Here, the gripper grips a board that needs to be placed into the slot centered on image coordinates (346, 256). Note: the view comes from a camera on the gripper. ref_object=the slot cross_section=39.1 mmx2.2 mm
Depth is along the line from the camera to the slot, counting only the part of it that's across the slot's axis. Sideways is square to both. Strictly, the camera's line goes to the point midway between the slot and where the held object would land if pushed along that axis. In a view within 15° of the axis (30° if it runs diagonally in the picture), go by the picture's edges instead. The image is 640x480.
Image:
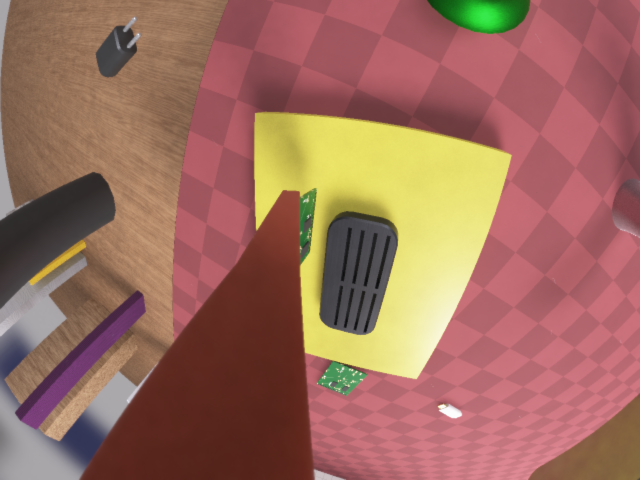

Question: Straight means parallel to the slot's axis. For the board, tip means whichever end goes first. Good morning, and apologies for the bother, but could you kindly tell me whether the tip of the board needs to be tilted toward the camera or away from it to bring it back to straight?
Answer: Toward
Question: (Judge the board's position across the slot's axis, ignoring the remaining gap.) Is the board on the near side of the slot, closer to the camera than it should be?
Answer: Yes
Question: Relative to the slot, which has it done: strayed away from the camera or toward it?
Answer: toward
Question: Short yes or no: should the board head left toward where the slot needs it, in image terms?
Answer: No
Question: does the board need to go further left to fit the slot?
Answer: no
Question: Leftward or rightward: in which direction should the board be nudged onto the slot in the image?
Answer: Rightward
